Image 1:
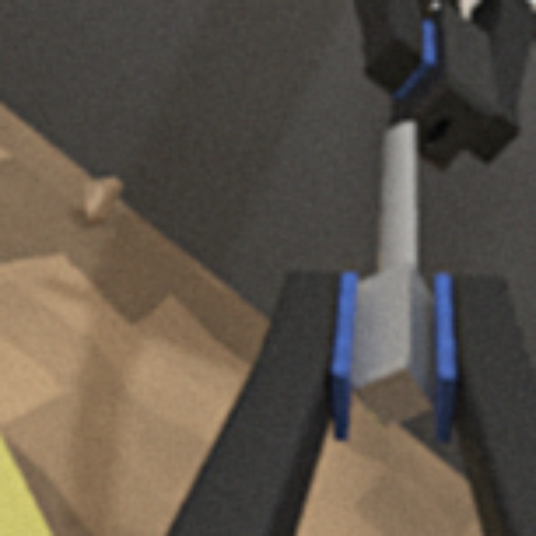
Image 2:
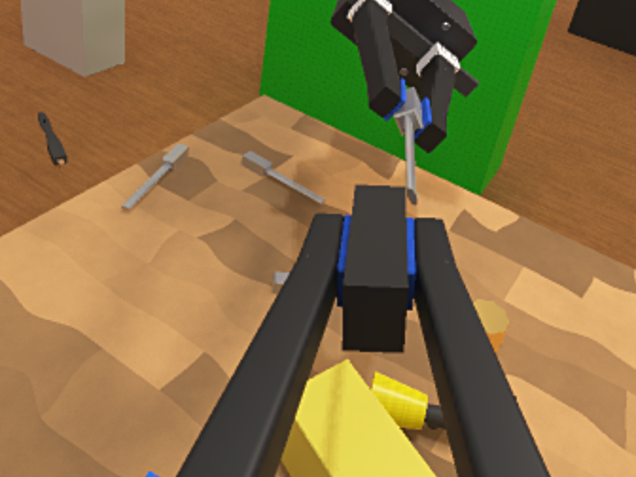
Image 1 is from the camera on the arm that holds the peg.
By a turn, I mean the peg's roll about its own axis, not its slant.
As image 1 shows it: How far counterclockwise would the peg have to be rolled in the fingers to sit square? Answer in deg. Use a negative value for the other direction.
-29

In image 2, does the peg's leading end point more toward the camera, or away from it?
toward

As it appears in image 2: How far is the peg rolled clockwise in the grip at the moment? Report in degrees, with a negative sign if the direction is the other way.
+29

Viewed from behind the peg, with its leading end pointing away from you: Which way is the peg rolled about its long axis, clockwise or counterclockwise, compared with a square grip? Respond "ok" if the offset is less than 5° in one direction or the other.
counterclockwise

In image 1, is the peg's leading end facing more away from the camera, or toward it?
away
